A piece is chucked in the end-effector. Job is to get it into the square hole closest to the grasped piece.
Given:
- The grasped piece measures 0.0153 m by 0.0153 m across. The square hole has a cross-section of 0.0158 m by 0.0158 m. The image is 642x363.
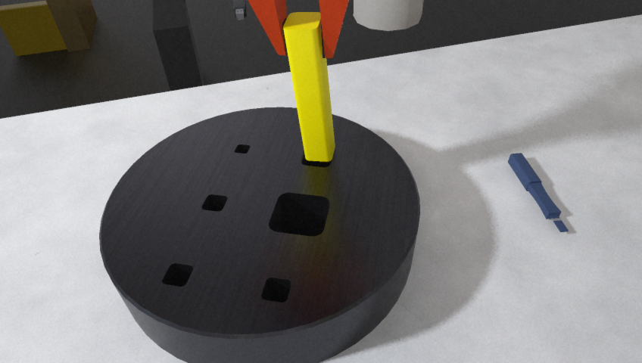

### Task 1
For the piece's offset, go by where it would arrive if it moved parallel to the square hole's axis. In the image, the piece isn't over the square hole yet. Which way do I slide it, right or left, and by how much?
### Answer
Left, 1.7 mm

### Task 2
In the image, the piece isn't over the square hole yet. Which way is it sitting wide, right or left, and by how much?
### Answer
Right, 1.7 mm

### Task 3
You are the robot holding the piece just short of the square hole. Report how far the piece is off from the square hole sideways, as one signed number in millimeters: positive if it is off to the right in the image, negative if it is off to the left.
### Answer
+1.7 mm

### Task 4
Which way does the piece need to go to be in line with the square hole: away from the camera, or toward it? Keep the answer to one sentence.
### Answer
It needs to go toward the camera.

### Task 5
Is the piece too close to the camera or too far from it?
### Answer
Too far

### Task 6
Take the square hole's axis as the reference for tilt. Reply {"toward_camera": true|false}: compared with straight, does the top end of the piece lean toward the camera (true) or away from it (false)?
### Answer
{"toward_camera": true}

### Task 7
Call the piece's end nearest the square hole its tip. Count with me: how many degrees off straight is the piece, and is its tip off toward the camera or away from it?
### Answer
4 degrees, away from the camera.

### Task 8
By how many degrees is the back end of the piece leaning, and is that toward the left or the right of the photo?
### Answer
4°, toward the left.

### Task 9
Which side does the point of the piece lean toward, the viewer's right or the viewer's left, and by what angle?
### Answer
The viewer's right, 4°
